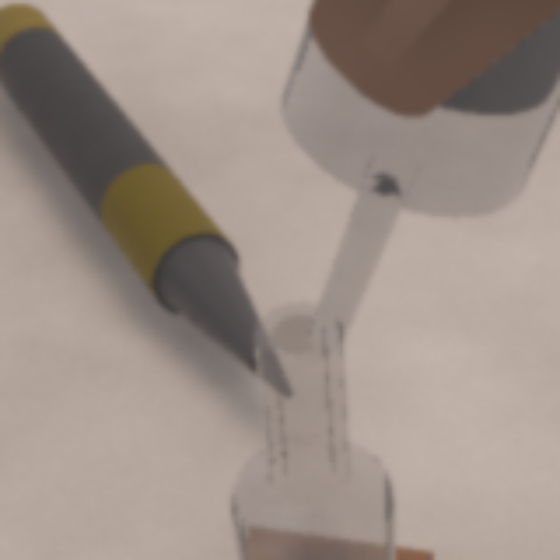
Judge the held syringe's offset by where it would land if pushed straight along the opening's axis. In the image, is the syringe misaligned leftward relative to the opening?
No
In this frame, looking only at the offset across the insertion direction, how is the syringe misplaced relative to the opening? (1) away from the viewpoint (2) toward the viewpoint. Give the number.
2
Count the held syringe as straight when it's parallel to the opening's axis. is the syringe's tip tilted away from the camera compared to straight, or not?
no
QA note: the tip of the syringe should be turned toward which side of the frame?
Right
